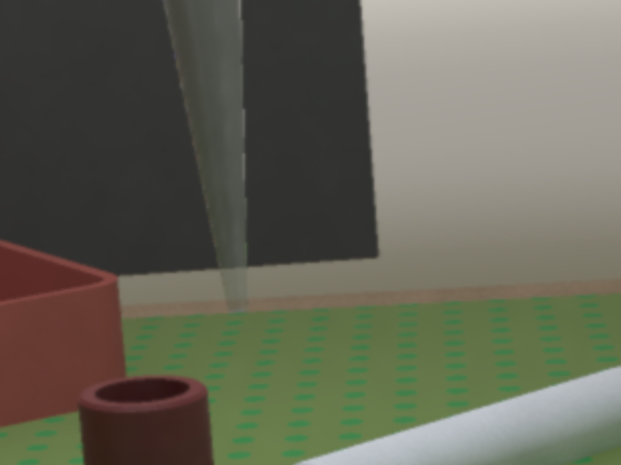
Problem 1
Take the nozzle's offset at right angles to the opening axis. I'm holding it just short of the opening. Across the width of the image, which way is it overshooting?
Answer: To the right.
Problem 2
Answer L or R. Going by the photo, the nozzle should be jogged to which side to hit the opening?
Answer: L
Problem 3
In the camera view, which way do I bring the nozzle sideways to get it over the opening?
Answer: To the left
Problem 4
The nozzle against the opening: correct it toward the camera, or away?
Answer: away
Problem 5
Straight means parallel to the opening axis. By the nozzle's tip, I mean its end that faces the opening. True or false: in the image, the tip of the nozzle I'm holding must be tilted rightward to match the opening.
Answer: False
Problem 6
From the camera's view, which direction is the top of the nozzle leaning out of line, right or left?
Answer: Left
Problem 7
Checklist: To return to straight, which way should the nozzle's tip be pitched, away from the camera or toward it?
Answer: The tip should be pitched 8° away from the camera.
